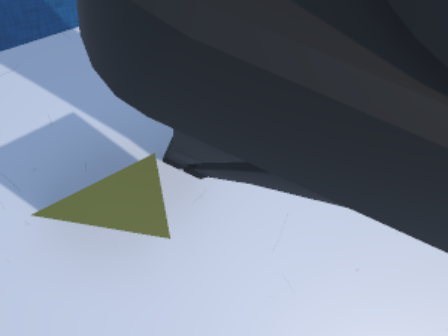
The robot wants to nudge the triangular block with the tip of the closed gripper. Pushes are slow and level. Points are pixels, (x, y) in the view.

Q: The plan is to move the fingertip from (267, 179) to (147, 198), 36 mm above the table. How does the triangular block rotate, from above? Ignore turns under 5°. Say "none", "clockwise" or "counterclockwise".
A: none
